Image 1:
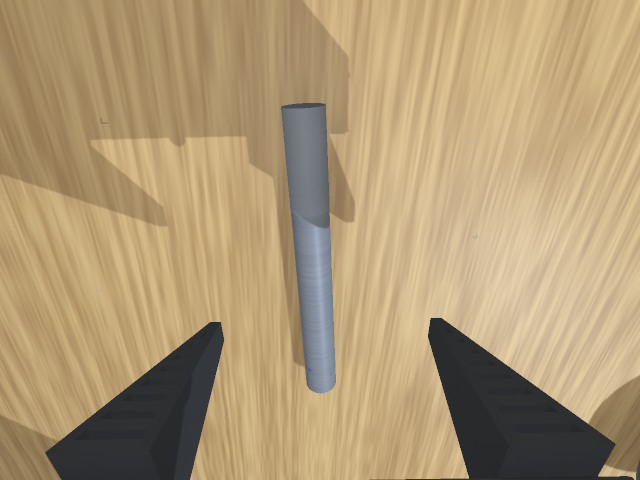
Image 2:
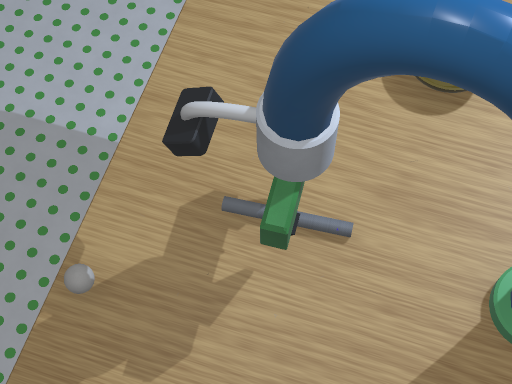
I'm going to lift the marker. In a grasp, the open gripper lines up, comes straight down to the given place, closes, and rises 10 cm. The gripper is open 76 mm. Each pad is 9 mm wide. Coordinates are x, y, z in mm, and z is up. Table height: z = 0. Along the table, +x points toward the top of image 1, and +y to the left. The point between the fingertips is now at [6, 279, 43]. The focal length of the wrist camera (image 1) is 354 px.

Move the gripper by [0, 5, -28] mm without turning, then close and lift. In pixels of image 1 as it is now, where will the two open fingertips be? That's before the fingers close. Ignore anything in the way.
[225, 287] and [398, 283]

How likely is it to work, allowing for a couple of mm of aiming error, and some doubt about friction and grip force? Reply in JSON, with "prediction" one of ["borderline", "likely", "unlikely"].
{"prediction": "unlikely"}

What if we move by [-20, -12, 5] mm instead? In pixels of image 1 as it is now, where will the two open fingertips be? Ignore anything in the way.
[257, 380] and [455, 377]

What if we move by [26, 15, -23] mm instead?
[191, 239] and [384, 235]

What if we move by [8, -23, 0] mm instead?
[283, 313] and [496, 309]

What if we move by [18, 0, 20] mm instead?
[198, 330] and [456, 325]

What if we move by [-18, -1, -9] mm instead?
[235, 348] and [418, 345]

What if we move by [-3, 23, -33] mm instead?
[190, 286] and [357, 283]

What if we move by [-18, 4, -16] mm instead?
[227, 338] and [403, 335]
